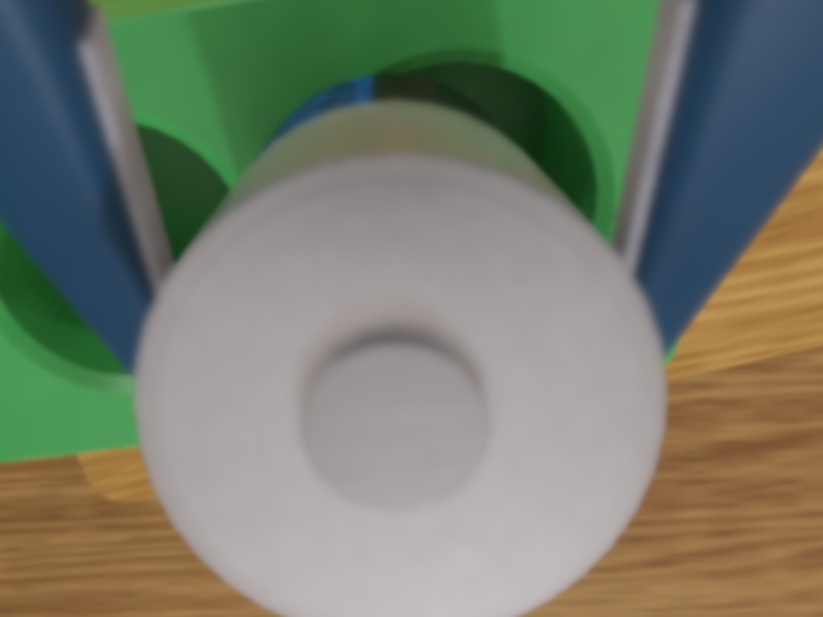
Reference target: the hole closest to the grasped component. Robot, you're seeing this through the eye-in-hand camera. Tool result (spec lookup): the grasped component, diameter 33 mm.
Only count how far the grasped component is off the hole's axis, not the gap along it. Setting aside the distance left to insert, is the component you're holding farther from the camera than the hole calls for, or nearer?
Nearer
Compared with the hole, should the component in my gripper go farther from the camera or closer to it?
It should go farther from the camera.
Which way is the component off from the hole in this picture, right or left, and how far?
Left, 8.1 mm
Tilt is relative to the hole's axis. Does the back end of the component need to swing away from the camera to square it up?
Yes
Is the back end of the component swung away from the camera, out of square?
No
